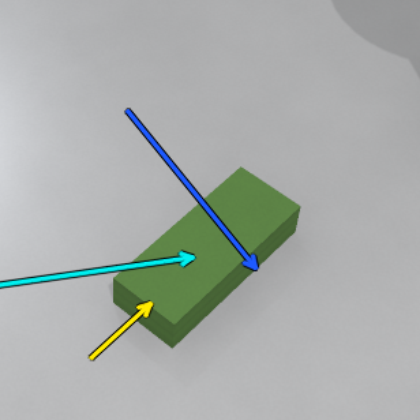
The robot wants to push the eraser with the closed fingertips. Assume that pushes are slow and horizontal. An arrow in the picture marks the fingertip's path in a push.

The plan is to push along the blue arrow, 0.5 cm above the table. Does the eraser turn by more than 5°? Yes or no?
Yes
